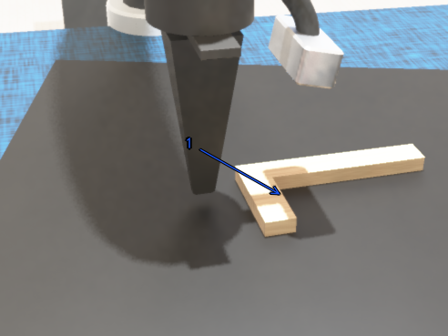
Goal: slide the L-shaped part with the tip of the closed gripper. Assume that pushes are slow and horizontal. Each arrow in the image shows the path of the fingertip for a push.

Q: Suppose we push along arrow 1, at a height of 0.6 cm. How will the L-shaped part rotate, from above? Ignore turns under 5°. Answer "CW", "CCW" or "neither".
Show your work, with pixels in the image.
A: The push goes from (200, 149) to (278, 193).
In the image, it goes mostly right.
The center of mass is at (314, 178).
The push's line passes below the center of mass.
Pushing right, below the center of mass, turns it counterclockwise.
Answer: CCW
